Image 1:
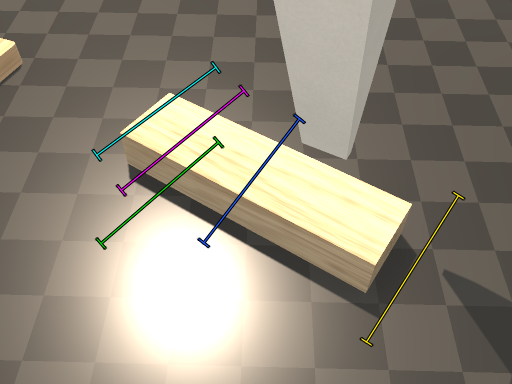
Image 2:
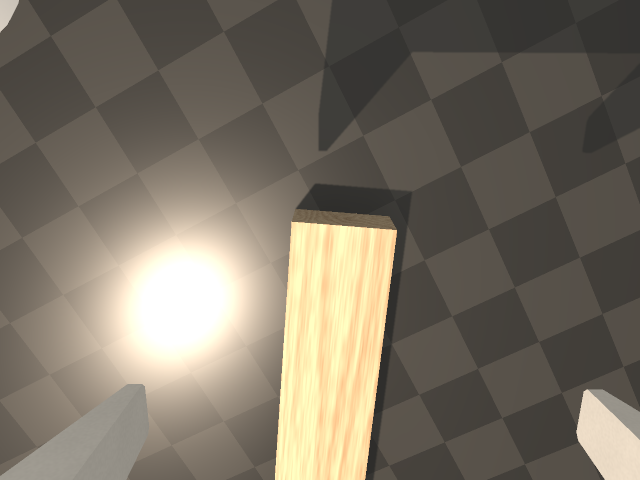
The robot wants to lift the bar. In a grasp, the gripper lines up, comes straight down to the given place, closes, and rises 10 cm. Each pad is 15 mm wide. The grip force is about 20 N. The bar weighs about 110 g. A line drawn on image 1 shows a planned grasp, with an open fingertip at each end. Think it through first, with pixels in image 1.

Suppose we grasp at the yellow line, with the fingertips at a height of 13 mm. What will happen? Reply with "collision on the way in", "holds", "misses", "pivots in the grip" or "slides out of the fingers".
Open fingertips: (366, 341) and (458, 195)
Way in: clear.
Between the pads: nothing. They close 7 mm to the side of it.
Answer: misses
